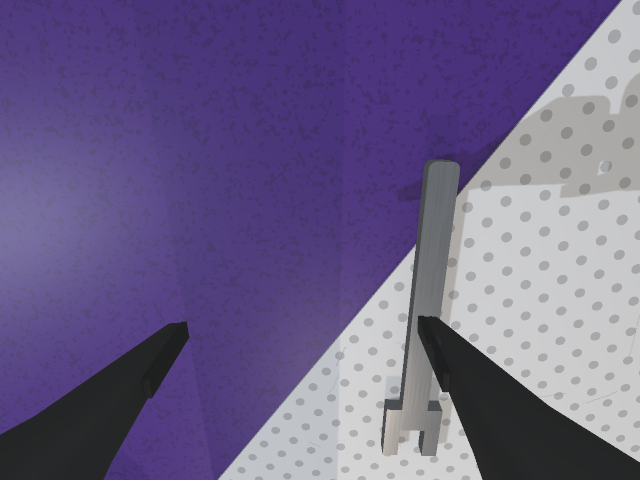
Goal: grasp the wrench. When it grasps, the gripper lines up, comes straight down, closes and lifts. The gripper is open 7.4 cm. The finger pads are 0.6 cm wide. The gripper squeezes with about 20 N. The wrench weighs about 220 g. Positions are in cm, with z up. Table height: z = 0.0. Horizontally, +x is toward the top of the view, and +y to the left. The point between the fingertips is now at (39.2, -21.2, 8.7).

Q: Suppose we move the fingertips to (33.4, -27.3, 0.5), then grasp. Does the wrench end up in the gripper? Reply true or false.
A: true

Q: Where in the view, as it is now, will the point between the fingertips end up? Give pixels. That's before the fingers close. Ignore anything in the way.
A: (418, 340)

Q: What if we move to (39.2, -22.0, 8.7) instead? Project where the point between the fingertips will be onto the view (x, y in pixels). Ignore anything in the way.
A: (327, 326)

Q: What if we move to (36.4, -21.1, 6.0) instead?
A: (306, 351)
